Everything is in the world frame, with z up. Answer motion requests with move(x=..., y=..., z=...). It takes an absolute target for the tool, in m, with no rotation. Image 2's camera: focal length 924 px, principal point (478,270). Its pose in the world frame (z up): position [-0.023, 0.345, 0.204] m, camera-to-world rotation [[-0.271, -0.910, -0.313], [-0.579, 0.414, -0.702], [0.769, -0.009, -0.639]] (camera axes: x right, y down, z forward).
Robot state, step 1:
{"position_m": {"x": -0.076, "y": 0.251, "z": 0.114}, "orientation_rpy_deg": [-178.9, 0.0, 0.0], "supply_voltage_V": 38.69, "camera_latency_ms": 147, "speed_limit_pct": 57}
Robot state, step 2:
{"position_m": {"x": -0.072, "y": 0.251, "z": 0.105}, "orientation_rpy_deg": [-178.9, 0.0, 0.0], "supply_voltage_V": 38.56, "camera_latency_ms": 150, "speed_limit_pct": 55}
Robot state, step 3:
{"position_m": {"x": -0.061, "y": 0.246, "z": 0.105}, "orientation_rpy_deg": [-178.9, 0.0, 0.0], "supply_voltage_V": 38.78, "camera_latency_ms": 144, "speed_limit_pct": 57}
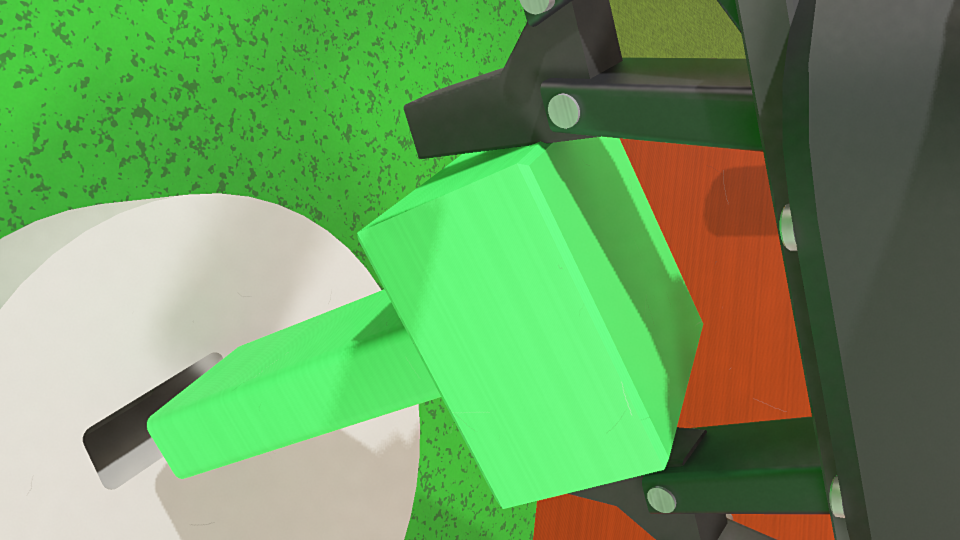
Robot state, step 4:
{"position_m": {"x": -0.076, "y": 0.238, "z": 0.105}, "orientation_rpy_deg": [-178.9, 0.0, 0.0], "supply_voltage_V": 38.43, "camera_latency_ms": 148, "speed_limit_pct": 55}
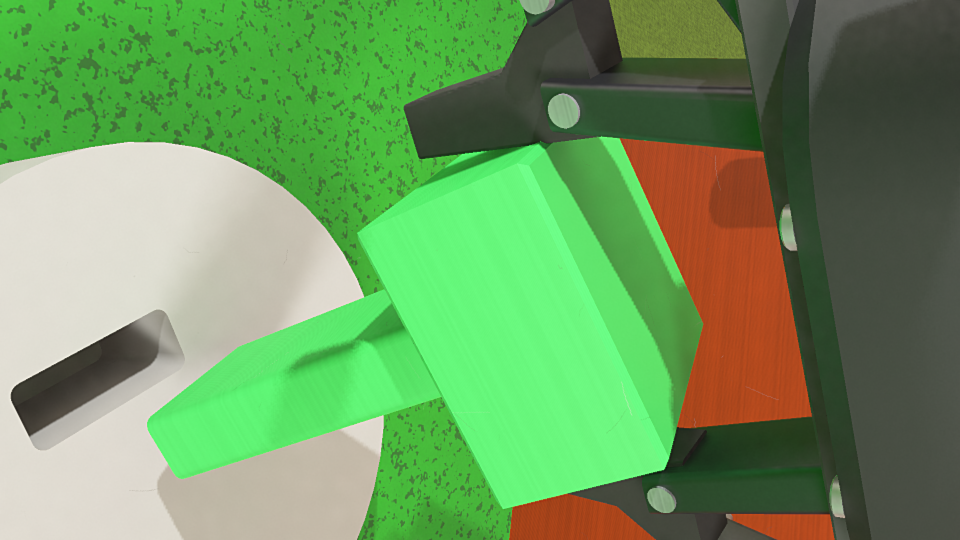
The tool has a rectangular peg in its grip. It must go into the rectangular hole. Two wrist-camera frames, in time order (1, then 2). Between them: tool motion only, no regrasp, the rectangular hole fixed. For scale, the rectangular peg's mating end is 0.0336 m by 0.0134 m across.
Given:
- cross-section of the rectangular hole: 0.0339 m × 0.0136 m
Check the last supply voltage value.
38.43 V
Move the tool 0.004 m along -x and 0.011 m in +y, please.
move(x=-0.080, y=0.249, z=0.105)
